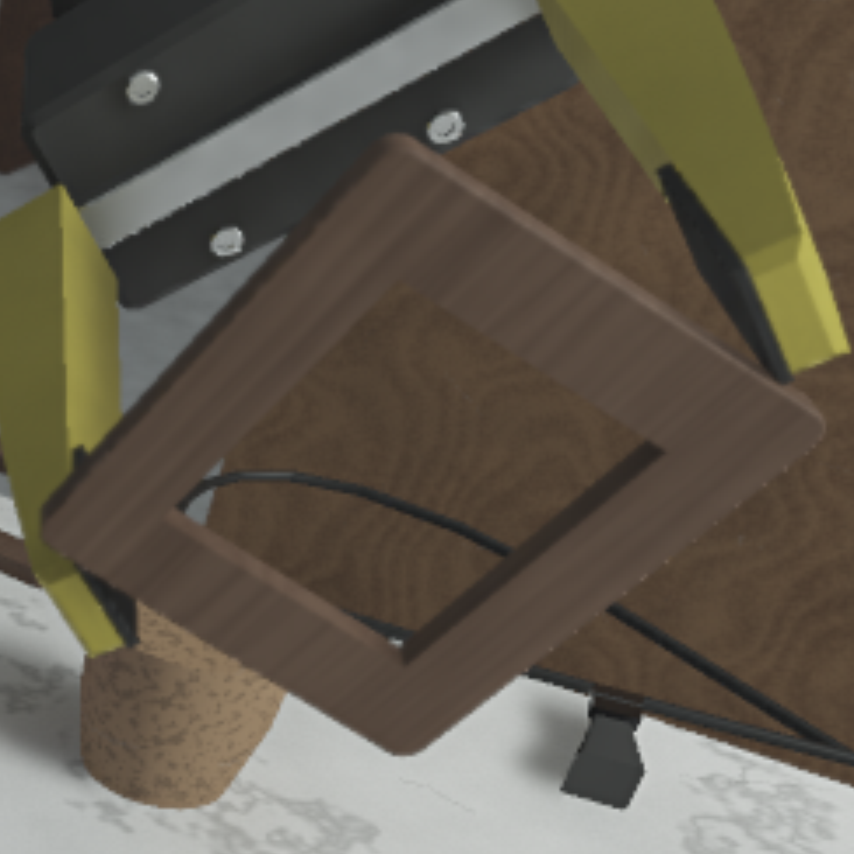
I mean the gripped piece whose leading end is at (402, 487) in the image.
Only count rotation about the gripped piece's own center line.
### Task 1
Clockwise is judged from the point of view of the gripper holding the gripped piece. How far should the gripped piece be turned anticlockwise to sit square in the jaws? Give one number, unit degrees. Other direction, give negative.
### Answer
25

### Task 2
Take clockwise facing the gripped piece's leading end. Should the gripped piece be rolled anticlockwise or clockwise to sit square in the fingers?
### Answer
Clockwise

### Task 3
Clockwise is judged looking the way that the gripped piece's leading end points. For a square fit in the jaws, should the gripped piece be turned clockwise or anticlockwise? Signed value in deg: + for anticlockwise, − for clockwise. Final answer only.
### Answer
25

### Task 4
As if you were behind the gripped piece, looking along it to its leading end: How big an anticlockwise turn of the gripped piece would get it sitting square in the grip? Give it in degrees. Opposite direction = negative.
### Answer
25
